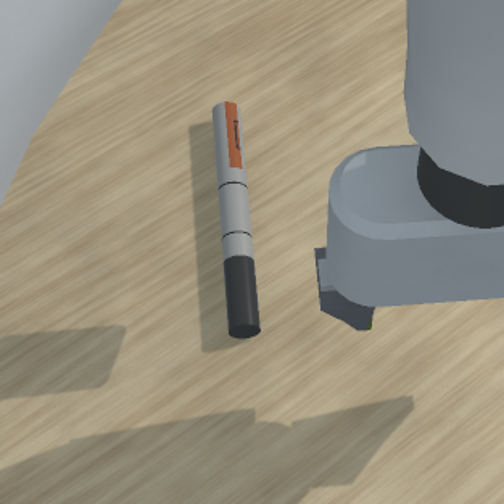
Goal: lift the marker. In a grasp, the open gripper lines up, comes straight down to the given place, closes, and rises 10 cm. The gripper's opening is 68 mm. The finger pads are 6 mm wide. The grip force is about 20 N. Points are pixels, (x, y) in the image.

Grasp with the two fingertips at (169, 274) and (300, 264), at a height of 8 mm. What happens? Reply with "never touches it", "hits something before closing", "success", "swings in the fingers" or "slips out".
success
